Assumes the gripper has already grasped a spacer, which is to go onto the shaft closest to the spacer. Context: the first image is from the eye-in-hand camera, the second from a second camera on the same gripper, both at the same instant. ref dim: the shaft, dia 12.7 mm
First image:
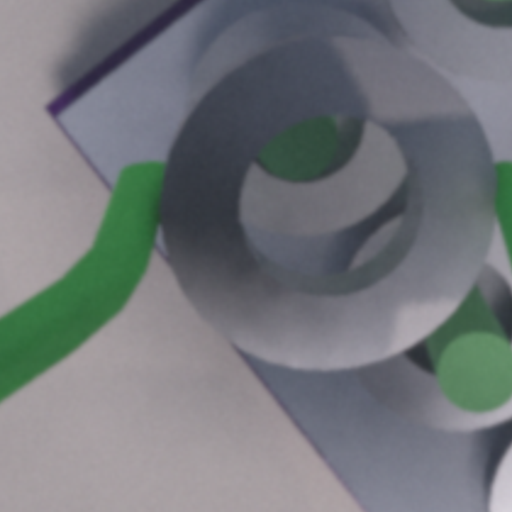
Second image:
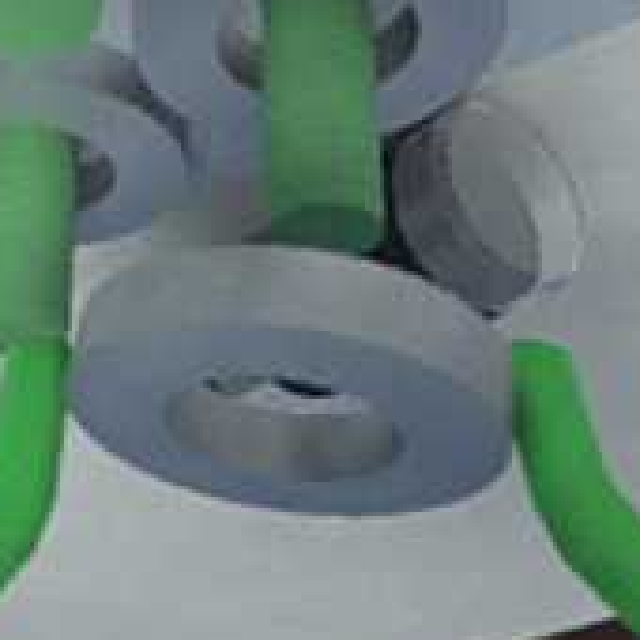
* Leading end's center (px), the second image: (292, 363)
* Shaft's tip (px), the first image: (296, 139)
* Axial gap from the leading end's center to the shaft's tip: 17.1 mm
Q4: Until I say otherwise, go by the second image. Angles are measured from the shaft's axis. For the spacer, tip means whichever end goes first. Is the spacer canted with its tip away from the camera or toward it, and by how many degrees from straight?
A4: Tip away from the camera, 5°
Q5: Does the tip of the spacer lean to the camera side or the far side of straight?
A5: It leans to the far side, by 5°.
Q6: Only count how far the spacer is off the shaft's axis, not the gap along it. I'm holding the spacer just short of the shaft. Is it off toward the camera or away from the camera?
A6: It's off toward the camera.
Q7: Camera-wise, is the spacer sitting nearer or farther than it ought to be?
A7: nearer
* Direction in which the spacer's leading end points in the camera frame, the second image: [0.18, -0.88, 0.43]
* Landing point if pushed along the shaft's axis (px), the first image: (324, 169)
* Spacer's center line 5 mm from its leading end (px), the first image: (329, 201)
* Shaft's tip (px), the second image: (324, 233)
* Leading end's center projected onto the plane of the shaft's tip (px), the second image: (288, 211)
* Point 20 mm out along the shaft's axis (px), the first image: (290, 160)
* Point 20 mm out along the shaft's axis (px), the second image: (331, 407)
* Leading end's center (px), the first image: (323, 191)
